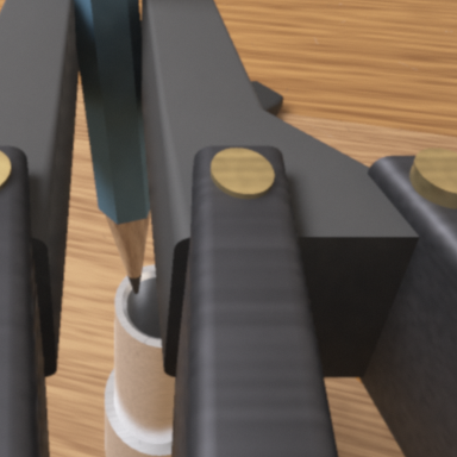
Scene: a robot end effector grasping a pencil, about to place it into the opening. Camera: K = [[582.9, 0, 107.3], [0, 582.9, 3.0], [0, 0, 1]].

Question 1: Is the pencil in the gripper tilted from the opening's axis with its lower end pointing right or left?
Right
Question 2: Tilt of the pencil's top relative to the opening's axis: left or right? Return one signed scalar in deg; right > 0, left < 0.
-5
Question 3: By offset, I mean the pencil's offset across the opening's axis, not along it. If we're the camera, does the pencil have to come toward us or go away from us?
away from us
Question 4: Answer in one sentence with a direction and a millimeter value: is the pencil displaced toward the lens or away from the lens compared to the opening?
It is displaced 6 mm toward the lens.
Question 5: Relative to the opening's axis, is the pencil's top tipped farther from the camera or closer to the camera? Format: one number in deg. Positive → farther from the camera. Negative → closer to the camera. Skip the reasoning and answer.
-1
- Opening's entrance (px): (160, 303)
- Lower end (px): (136, 291)
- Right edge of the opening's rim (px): (194, 306)
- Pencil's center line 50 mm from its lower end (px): (109, 43)
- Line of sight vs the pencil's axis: 38 deg
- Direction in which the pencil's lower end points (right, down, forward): [0.09, 0.89, 0.44]
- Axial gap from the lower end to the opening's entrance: 10 mm
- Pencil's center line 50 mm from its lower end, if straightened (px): (144, 41)
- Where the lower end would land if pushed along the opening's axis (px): (135, 328)
